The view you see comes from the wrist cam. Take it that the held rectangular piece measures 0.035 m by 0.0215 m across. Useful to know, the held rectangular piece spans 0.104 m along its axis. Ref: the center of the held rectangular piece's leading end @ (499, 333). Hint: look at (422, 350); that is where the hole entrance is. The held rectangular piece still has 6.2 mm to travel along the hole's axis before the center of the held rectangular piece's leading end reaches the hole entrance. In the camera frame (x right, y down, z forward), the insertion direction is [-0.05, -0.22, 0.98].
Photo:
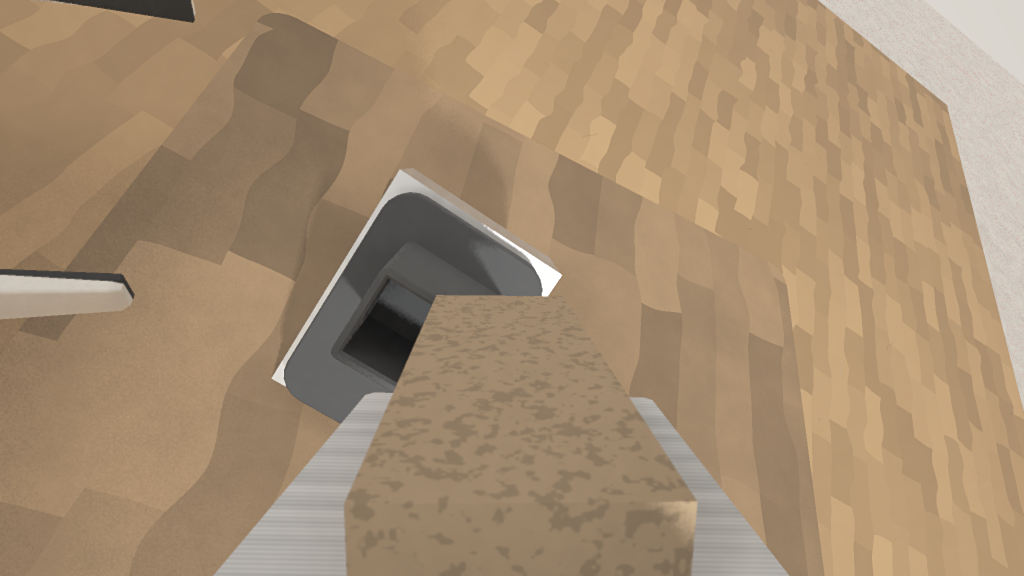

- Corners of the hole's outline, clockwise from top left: (387, 278), (503, 350), (456, 418), (341, 351)
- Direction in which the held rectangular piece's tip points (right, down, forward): [-0.04, -0.18, 0.98]
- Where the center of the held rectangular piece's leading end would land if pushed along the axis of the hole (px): (498, 327)
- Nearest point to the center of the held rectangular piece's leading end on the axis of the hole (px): (420, 358)
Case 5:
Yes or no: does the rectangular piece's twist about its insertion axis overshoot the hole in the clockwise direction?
No
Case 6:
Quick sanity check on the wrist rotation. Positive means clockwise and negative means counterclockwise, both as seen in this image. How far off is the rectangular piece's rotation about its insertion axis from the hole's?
-32.6°
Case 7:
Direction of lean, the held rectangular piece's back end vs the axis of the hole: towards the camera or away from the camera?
Towards
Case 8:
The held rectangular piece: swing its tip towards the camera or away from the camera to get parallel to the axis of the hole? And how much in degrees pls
Towards, 1.8°
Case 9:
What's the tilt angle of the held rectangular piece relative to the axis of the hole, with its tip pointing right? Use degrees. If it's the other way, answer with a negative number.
0.7
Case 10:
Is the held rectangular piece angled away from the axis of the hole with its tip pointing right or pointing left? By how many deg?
Right, 0.7°
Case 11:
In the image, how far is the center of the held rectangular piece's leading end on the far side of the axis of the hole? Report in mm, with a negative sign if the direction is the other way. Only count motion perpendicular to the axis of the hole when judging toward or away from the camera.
-10
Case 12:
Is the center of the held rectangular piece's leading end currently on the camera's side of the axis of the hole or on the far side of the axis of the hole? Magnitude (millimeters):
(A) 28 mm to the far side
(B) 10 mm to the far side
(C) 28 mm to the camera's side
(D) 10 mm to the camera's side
D
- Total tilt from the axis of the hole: 1.9°
